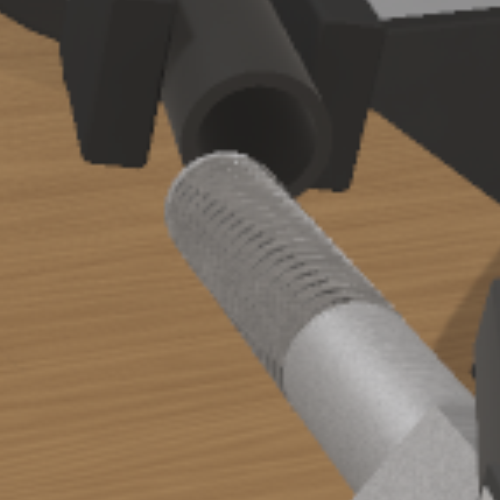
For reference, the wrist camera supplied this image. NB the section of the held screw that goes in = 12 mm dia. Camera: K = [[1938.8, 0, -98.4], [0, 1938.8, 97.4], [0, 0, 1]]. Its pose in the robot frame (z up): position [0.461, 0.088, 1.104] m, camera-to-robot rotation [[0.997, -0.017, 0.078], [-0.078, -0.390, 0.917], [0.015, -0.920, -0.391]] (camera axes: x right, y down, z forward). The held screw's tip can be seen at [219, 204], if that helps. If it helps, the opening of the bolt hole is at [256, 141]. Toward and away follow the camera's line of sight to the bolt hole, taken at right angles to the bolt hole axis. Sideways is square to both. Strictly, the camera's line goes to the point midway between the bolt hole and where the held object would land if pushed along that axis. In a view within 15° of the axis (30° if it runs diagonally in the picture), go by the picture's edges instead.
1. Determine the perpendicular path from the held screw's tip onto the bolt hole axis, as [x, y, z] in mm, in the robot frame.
[6.9, -0.6, -1.1]
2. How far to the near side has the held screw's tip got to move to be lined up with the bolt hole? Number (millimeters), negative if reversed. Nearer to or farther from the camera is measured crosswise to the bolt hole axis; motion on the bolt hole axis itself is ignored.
-4
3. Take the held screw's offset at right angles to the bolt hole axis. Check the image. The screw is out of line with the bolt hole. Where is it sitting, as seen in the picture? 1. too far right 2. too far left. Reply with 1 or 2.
2
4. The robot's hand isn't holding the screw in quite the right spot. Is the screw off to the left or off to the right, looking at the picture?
It's off to the left.
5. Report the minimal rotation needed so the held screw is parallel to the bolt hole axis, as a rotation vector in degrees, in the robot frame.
[3, 0, -9]
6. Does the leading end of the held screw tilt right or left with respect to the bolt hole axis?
Left
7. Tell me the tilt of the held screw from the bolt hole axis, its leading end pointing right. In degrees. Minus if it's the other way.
-9
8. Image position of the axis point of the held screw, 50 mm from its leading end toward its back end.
[424, 457]
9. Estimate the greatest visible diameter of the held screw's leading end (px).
116 px
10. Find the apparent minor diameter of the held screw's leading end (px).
101 px
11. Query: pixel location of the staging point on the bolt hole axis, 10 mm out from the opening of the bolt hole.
[272, 180]
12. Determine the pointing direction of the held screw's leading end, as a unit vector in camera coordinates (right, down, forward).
[-0.16, -0.33, 0.93]
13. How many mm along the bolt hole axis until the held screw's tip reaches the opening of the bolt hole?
18 mm
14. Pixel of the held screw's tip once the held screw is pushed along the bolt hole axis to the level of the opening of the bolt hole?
[193, 131]
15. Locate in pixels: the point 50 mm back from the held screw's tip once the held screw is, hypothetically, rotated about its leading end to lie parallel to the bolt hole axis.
[319, 487]
